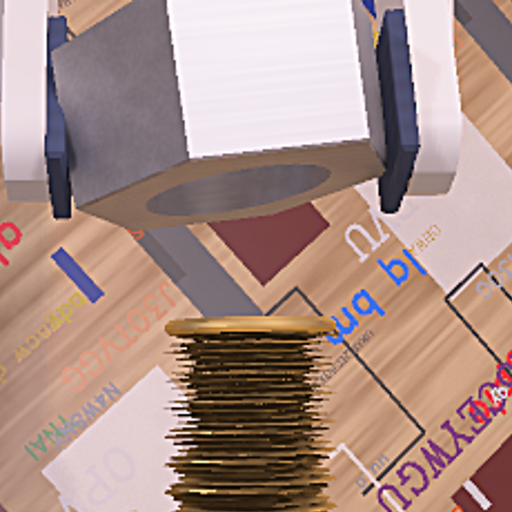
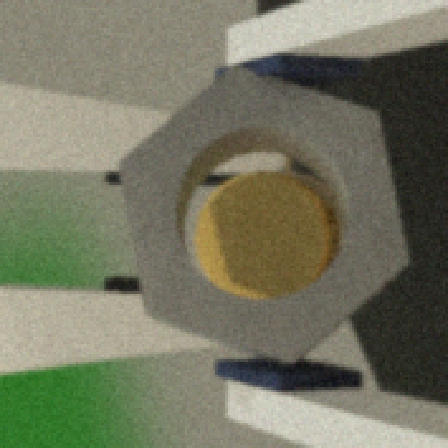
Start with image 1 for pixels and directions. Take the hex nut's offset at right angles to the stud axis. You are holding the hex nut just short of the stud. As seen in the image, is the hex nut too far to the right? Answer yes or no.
No
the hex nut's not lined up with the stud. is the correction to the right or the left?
to the right
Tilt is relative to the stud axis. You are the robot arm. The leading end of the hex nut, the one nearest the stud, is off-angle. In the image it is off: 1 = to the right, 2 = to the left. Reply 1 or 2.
1
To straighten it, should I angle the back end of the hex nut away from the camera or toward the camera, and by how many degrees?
Toward the camera, 2.9 degrees
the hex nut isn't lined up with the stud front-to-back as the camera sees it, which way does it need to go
forward, toward the camera
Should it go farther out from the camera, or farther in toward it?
Farther in toward the camera, 1.1 mm.
